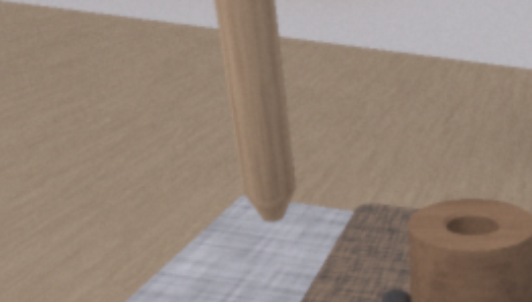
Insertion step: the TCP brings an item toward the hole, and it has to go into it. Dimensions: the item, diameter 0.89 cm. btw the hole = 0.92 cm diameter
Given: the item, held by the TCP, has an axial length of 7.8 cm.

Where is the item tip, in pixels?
(273, 217)

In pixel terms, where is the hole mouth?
(472, 222)

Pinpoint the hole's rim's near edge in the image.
(476, 233)

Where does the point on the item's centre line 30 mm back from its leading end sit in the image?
(249, 38)

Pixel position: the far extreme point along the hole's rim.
(469, 212)

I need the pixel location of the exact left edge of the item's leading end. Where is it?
(263, 218)

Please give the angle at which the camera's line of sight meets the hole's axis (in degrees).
66 degrees

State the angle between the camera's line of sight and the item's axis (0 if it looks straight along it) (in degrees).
68 degrees

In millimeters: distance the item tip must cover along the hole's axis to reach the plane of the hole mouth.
1 mm

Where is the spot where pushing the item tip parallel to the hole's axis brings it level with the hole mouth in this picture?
(273, 222)

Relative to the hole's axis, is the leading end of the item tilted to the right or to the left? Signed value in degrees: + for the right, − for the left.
0

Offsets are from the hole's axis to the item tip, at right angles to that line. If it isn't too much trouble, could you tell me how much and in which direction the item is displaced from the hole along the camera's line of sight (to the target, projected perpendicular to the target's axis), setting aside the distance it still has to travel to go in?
5 mm away from the camera

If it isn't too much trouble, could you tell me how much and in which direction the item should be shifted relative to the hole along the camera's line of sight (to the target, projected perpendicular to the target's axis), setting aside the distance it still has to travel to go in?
5 mm toward the camera

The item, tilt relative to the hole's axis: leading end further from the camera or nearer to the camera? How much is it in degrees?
0 degrees
